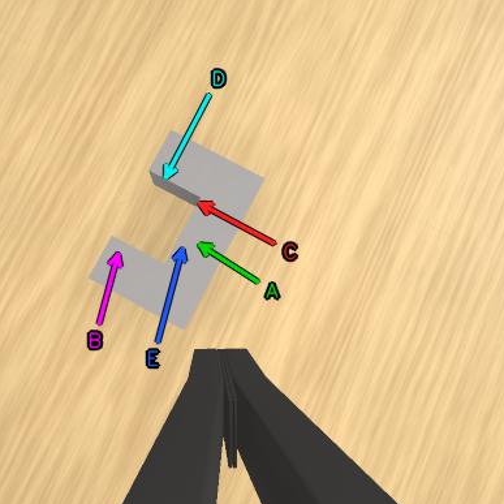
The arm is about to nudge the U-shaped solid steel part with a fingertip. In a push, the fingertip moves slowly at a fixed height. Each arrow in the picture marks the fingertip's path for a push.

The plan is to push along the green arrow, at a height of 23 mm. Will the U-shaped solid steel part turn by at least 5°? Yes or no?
No

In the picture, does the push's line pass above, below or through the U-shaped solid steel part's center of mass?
Through it

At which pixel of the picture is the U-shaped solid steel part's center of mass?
(184, 234)

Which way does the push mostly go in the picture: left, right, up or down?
left

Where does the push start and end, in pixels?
From (257, 281) to (200, 245)
